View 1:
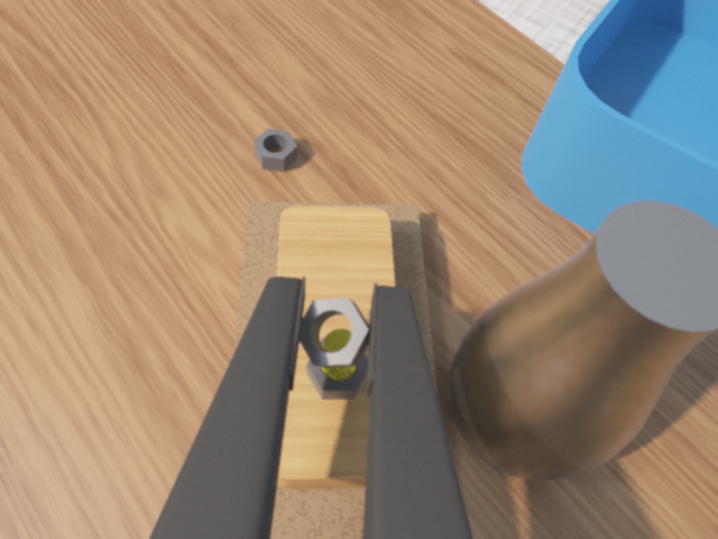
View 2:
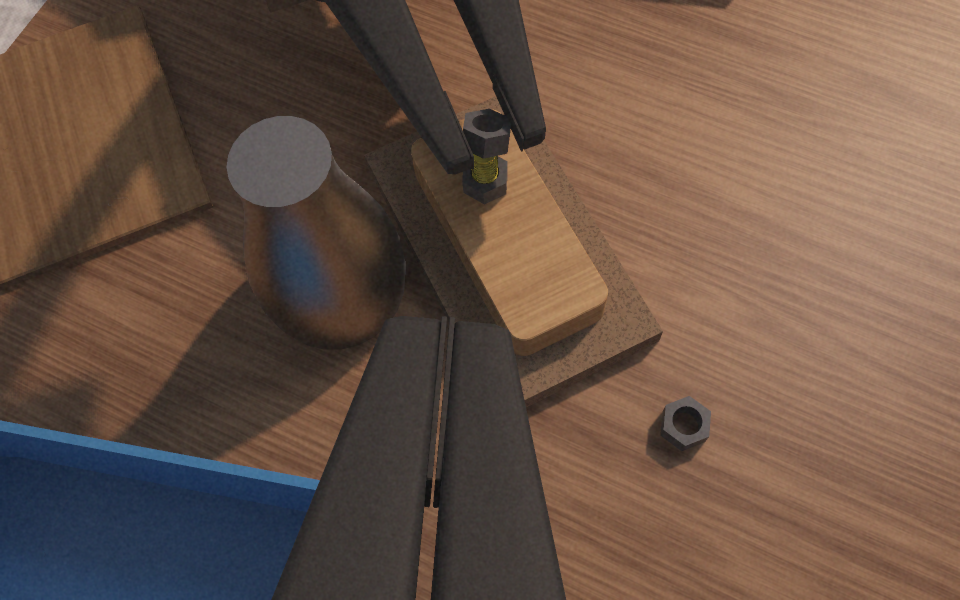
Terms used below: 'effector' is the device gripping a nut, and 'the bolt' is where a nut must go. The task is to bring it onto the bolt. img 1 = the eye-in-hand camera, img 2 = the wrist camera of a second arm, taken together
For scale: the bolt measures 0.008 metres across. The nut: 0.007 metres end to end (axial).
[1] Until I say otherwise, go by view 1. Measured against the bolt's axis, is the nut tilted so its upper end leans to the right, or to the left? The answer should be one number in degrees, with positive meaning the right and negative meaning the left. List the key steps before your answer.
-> Bottom at x=339, y=335
10 mm back along its center line: x=326, y=329
If it were straight, that would be at x=341, y=313
The difference has a component of 13.0 px to the left
At about 5.26 px/mm, that's 13.0 / 5.26 = 2.5 mm
Its upper end leans asin(2.5 / 10) = 14° that way, so its bottom points to the right
Answer: -14
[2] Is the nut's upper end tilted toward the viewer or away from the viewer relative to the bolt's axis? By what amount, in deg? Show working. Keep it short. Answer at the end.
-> Bottom at x=339, y=335
10 mm back along its center line: x=326, y=329
If it were straight, that would be at x=341, y=313
The difference has a component of 15.4 px toward the viewer
At about 4.78 px/mm, that's 15.4 / 4.78 = 3.2 mm
Its upper end leans asin(3.2 / 10) = 19° that way, so its bottom points away from the viewer
Answer: toward, 19°
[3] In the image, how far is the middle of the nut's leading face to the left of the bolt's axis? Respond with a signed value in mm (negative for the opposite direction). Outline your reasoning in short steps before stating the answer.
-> Bottom at x=339, y=335, bolt at x=341, y=344
Gap along the axis ≈ 4.0 mm
Pushed straight on, it lands at x=338, y=342
Its miss has a component of 2.9 px to the left
Scale that way ≈ 4.71 px/mm
Offset = 2.9 / 4.71 = 0.6 mm
Answer: 0.6
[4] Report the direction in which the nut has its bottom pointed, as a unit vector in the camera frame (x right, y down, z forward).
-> [0.21, 0.22, 0.95]
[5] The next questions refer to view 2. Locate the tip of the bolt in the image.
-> x=483, y=151
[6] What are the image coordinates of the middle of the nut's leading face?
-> x=485, y=143
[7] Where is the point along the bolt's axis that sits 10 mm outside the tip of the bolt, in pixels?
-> x=481, y=131
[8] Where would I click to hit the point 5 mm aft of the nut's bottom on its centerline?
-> x=486, y=128
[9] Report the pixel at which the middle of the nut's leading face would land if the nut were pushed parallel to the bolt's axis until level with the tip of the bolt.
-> x=485, y=151
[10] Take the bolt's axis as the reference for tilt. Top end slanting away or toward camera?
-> away
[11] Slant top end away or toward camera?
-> toward
